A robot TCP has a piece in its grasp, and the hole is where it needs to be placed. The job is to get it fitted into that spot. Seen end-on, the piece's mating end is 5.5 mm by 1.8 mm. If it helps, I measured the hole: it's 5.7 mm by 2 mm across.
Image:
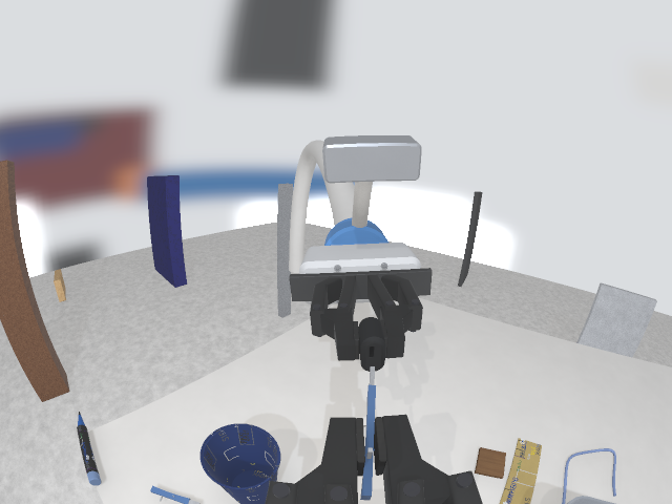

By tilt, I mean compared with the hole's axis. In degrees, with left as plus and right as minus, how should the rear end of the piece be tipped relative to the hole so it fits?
-7°
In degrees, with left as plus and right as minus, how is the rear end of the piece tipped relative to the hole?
+7°
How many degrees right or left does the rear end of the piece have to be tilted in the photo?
7° right.
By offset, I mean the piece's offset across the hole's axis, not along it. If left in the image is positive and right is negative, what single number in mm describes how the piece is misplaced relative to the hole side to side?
+0.8 mm
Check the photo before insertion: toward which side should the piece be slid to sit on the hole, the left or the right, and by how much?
The right, 0.8 mm
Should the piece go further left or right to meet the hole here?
right
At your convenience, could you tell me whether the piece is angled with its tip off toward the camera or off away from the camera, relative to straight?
Toward
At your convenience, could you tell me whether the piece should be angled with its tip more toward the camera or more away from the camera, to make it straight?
Away
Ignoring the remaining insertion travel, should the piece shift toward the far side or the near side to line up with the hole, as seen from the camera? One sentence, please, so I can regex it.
It should shift toward the near side.
